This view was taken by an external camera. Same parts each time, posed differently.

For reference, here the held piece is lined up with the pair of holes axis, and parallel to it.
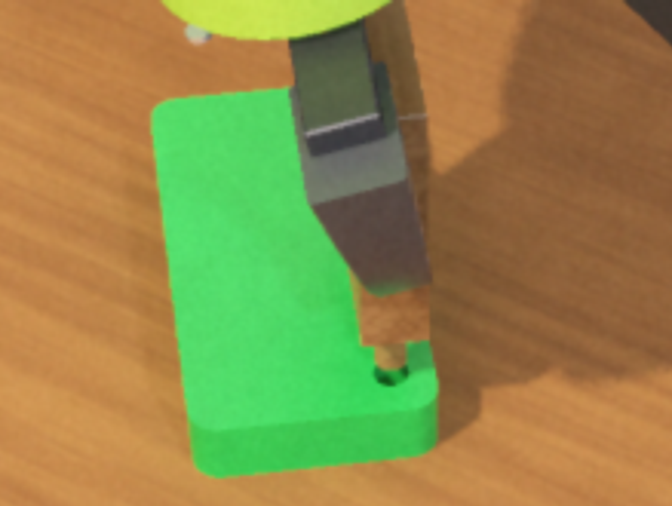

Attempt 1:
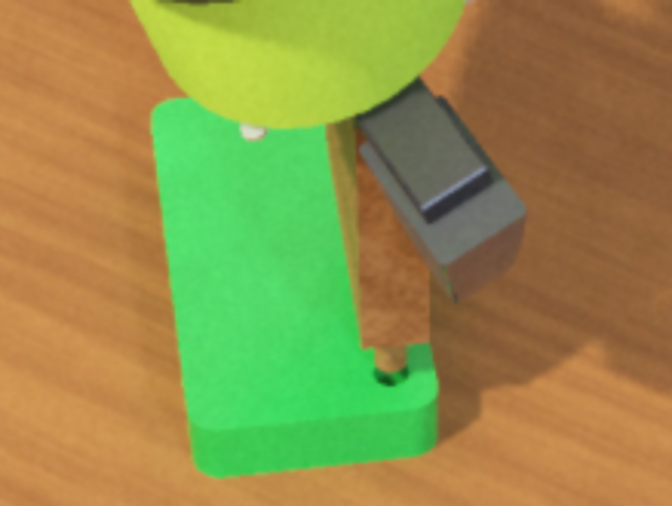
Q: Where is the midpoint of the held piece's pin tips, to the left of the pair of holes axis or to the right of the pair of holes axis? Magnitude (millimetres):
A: 0.0 mm

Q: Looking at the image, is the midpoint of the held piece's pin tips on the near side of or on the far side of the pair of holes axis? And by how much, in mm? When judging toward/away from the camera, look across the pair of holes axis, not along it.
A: 0.0 mm
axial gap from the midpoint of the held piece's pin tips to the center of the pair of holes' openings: 3.2 mm

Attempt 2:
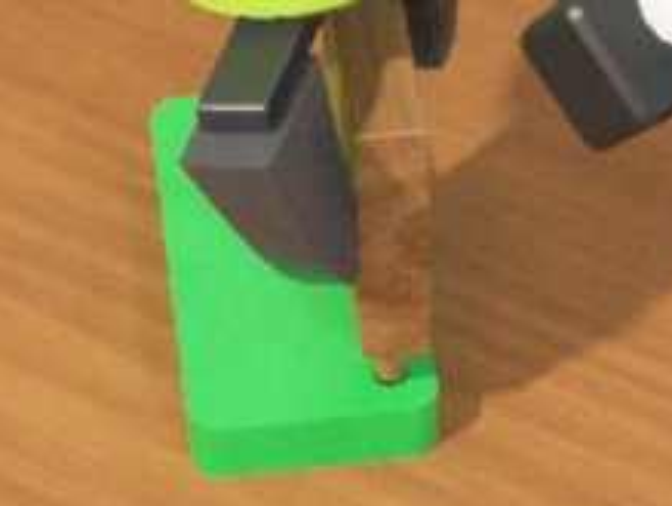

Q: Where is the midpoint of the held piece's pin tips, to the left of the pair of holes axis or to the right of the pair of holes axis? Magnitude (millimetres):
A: 0.0 mm

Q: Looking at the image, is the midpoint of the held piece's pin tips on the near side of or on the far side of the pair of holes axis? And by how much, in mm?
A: 0.1 mm to the near side
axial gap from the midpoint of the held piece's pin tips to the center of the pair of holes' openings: 0.4 mm

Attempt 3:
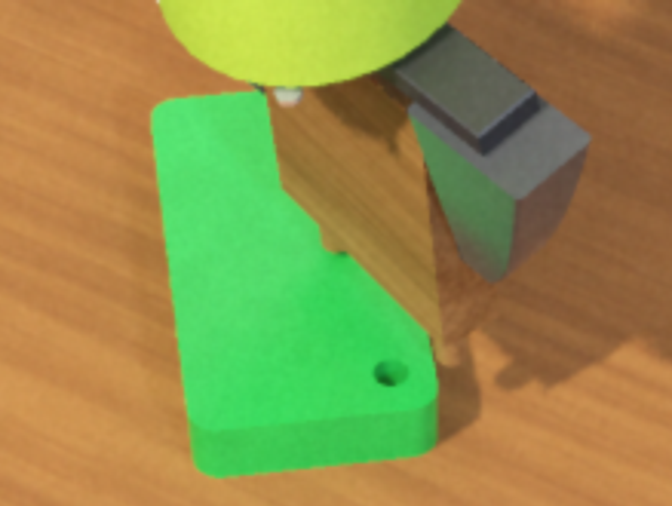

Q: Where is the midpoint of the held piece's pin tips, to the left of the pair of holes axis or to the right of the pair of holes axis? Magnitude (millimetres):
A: 3.3 mm right

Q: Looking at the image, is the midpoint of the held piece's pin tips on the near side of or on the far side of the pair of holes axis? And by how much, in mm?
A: 2.7 mm to the near side
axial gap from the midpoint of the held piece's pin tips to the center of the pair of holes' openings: 2.9 mm

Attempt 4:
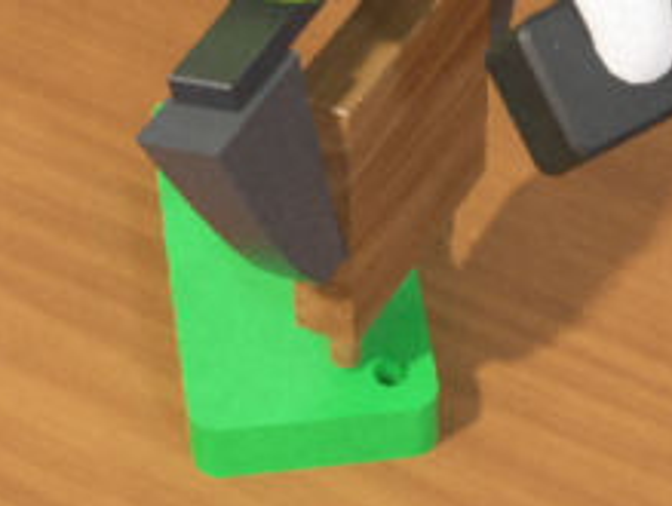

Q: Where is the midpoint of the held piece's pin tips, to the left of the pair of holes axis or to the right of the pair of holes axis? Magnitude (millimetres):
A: 3.2 mm right

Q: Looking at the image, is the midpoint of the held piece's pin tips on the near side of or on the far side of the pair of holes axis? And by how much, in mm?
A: 0.1 mm to the far side
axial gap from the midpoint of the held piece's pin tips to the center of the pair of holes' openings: 1.0 mm

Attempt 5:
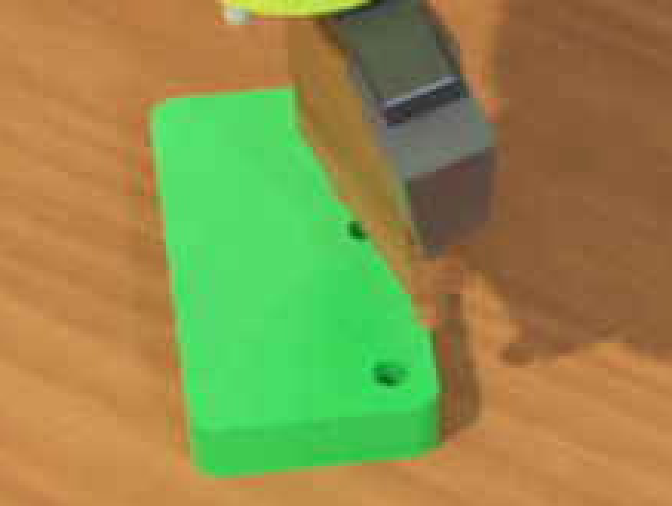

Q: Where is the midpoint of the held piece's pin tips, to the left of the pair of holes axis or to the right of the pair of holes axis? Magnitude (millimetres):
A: 2.5 mm right

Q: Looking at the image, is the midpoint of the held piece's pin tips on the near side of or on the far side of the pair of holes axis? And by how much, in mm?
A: 1.1 mm to the far side
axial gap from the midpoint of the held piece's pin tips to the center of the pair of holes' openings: 11.0 mm

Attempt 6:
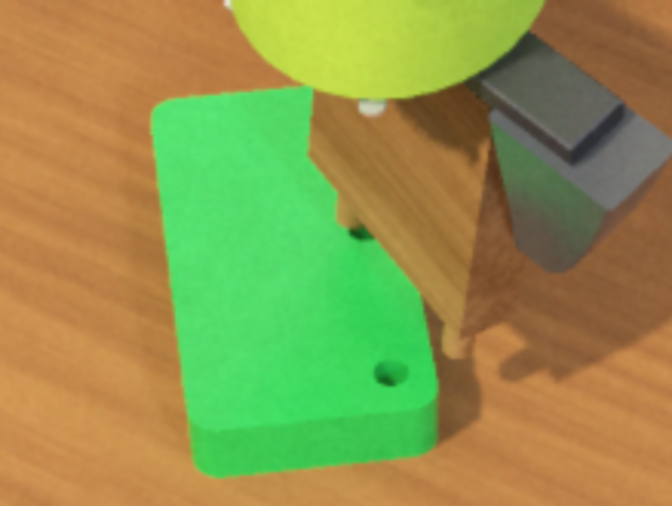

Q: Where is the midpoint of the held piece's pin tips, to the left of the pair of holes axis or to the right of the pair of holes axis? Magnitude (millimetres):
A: 5.3 mm right

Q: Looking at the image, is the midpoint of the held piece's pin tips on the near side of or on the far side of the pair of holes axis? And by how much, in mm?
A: 0.9 mm to the far side
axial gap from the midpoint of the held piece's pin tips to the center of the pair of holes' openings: 3.6 mm

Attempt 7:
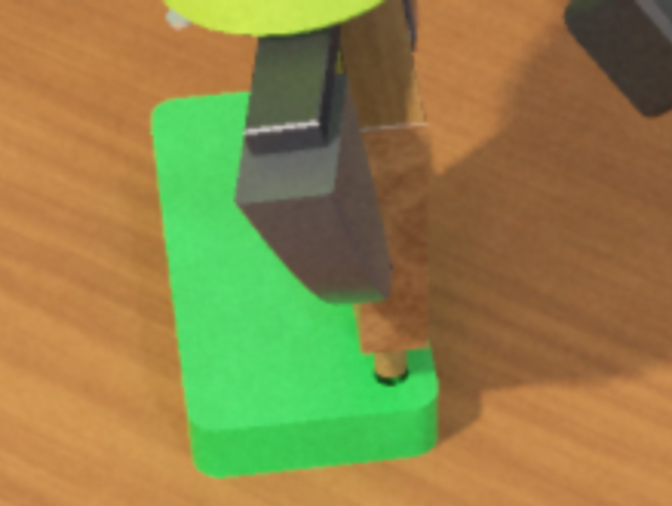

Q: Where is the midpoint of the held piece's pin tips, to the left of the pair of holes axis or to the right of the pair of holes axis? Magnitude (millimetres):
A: 0.1 mm left

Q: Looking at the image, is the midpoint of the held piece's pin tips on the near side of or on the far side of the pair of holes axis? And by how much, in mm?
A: 0.2 mm to the far side
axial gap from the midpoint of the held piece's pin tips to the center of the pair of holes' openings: 1.3 mm
